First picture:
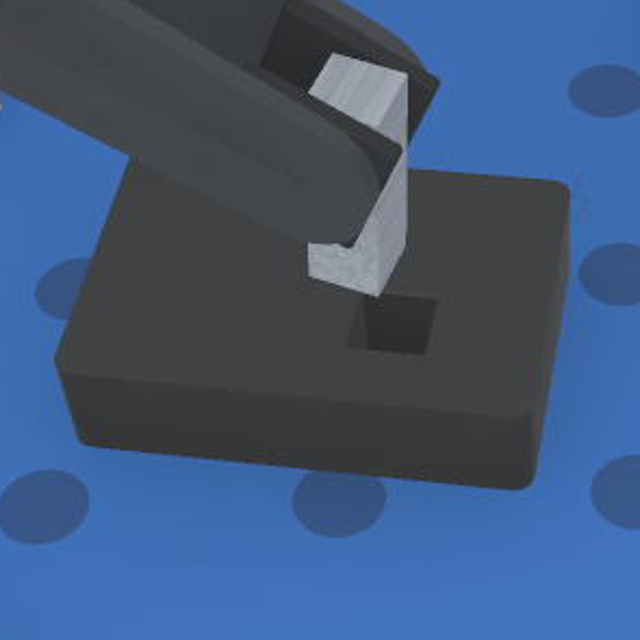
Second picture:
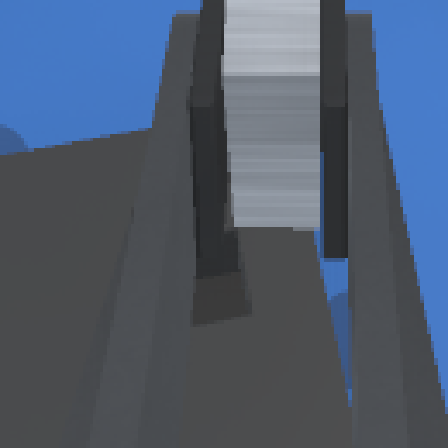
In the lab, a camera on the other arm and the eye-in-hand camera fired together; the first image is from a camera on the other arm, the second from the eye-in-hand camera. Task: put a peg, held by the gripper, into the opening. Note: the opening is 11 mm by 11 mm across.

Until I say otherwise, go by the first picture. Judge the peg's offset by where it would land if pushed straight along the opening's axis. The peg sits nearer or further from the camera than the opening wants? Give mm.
Nearer, 9.8 mm.
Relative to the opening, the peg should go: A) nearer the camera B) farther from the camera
B
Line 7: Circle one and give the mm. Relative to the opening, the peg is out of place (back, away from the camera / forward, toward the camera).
Forward, toward the camera, 9.8 mm
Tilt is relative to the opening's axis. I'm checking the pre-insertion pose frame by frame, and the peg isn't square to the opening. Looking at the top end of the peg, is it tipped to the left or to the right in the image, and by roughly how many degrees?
To the right, about 4°
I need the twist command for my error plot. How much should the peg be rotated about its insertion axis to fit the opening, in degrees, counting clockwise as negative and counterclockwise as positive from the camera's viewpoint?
11°
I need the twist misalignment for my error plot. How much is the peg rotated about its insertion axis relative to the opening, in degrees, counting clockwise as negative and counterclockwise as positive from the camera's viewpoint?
-11°
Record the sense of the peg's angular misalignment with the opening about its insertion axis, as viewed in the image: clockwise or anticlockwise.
clockwise
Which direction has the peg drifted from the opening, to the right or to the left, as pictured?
It has drifted to the left.
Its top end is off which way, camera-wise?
Toward the camera.
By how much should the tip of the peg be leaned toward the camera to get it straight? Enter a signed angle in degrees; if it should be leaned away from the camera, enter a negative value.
2°
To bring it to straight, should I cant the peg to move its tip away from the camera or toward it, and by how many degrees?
Tip toward the camera, 2°
